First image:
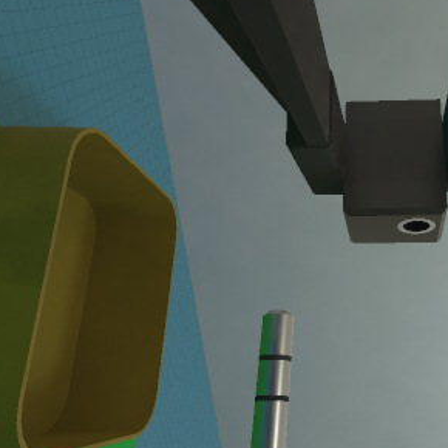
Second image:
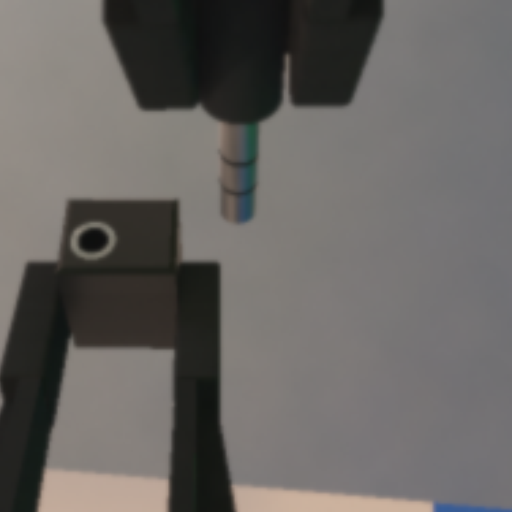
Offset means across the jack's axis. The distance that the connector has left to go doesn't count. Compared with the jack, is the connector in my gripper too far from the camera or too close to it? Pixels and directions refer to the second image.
It's too close to the camera.
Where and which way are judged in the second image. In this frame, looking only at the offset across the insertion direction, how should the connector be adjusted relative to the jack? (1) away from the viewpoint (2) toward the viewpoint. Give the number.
1
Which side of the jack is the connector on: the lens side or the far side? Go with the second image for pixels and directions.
the lens side
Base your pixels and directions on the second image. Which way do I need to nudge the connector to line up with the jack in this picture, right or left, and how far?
Left, 28.1 mm
